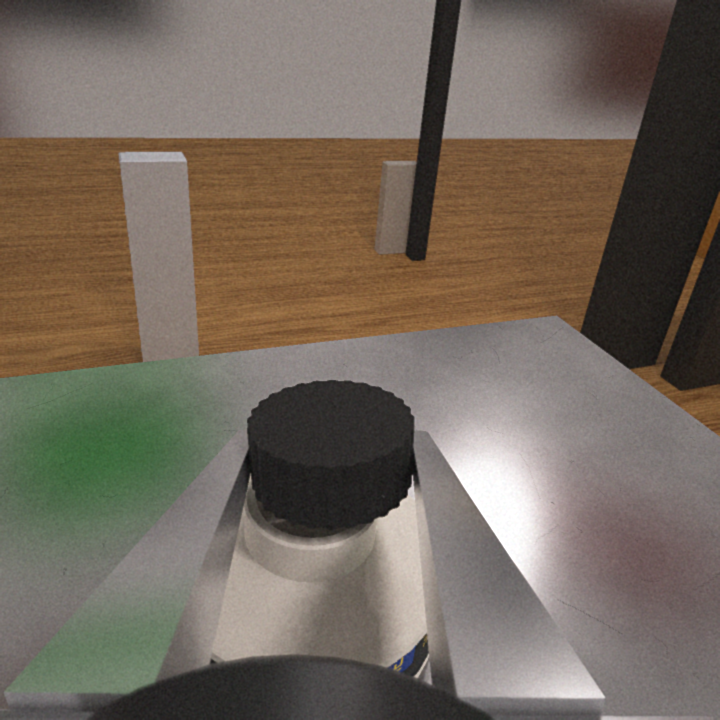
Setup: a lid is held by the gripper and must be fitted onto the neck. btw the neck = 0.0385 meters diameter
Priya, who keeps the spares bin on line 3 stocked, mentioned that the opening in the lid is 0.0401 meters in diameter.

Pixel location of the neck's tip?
(312,495)
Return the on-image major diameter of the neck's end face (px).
129
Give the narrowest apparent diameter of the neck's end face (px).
91
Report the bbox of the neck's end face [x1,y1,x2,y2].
[247, 454, 376, 545]
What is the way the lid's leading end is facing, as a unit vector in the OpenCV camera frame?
[0.00, 0.90, 0.43]
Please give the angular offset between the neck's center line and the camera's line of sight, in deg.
47
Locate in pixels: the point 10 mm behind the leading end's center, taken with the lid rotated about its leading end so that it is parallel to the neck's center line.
(334,447)
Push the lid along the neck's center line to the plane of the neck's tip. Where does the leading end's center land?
(330,497)
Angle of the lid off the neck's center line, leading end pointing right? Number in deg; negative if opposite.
4
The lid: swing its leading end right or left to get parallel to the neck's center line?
left
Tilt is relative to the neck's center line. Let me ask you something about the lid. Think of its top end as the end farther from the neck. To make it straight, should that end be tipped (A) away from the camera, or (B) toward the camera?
B
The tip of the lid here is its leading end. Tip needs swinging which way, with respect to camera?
Away from the camera.
